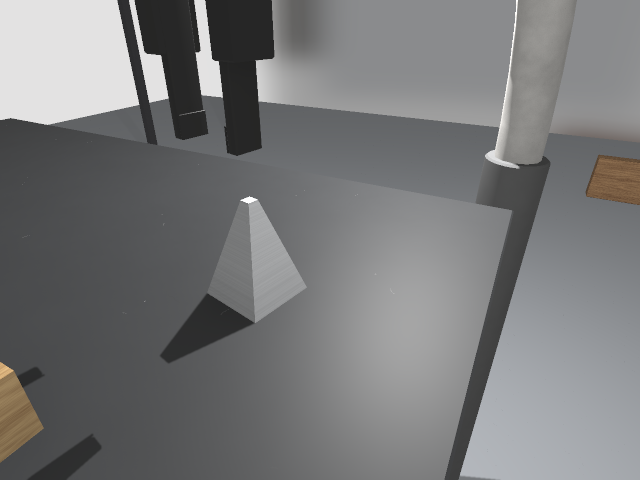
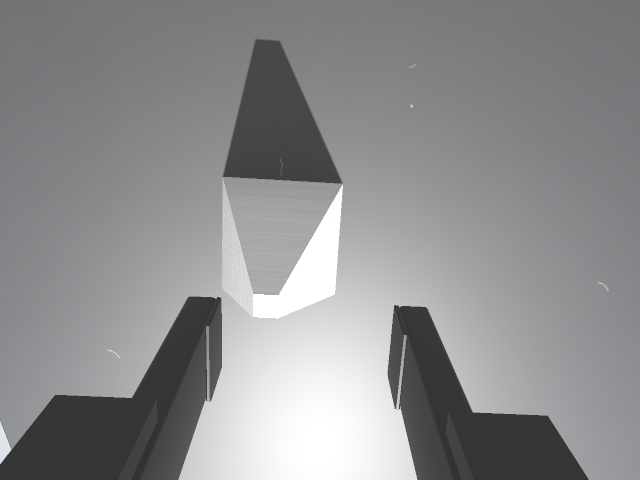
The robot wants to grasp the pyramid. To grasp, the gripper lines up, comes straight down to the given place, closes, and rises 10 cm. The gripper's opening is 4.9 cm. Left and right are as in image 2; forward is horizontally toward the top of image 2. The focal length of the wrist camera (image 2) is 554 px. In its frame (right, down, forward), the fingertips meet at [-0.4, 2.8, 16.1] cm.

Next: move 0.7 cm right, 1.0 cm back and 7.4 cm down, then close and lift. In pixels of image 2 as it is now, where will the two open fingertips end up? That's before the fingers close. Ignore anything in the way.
[269, 273] and [385, 278]

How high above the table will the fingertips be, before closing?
5.3 cm

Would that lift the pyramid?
No.

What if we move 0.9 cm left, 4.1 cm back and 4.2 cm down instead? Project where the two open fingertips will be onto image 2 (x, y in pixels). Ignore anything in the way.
[221, 377] and [348, 382]
